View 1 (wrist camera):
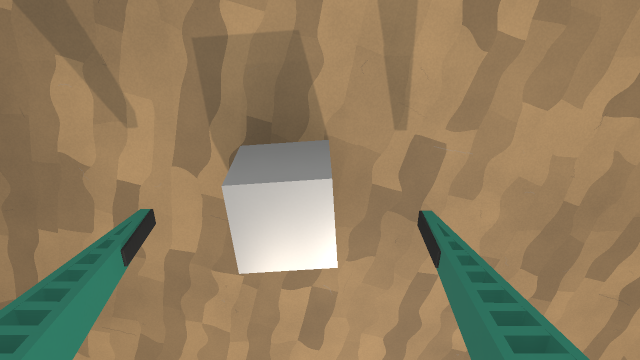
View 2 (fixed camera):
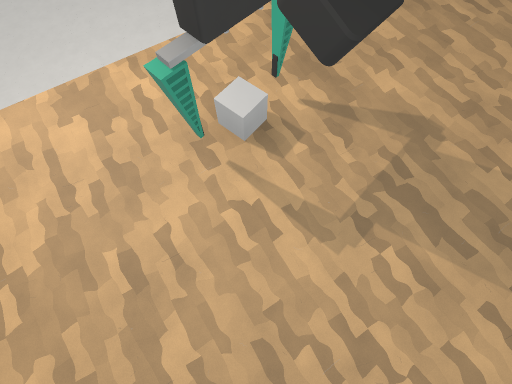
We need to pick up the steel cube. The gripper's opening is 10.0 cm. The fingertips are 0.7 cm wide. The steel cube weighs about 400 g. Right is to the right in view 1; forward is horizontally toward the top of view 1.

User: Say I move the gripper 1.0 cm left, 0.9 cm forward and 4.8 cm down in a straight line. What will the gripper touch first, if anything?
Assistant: The table
